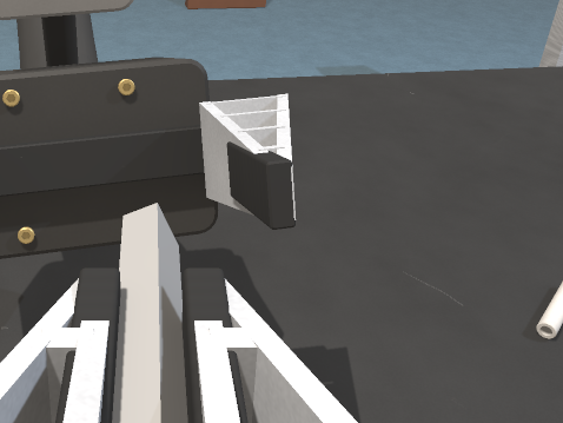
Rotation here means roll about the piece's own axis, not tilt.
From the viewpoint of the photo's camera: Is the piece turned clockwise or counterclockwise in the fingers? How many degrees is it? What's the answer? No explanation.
24° counterclockwise

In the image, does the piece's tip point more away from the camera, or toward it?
away

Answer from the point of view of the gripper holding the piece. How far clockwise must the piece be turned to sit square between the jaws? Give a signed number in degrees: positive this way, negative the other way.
24

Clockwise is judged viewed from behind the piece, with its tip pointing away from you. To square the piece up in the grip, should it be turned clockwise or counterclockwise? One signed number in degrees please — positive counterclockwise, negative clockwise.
-24
